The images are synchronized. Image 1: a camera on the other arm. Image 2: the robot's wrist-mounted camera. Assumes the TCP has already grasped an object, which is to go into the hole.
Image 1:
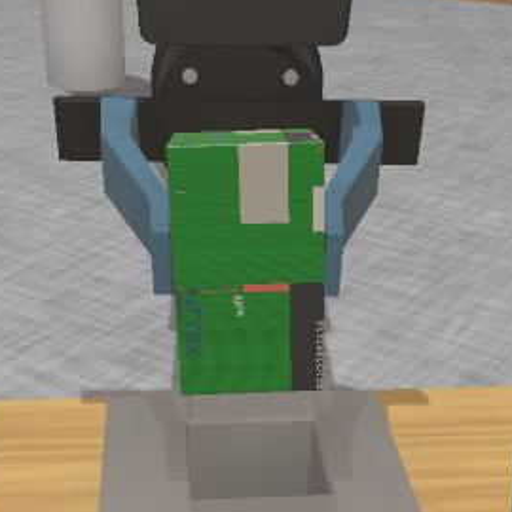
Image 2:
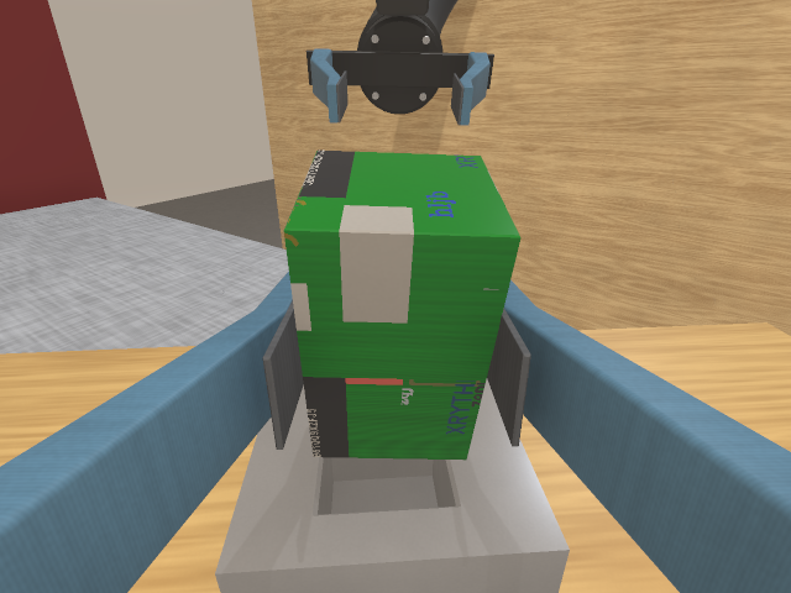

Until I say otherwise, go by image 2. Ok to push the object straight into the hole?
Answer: Not yet. Swing the object's upper end 2° left and 11° away from the camera, pivoting on its leading end. Roll it 3° counterclockwise, as seen from its upper end. Shift the object 2.0 mm left and 4.5 mm away from the camera. Then guide it straight in.
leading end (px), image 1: [250, 370]
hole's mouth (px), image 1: [256, 454]
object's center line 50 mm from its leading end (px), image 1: [244, 181]
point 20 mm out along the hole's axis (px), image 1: [258, 394]
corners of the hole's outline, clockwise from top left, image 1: [188, 421], [312, 417], [332, 492], [193, 497]
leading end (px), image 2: [390, 398]
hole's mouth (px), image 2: [384, 454]
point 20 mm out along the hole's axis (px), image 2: [383, 402]
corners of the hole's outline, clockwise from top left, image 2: [327, 415], [435, 410], [456, 503], [317, 511]
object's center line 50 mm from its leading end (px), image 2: [398, 236]
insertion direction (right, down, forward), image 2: [0.01, 0.90, 0.43]
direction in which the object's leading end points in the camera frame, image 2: [-0.04, 0.80, 0.60]
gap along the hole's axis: 25.0 mm
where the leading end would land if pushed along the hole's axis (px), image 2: [391, 465]
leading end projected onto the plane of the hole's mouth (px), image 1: [248, 446]
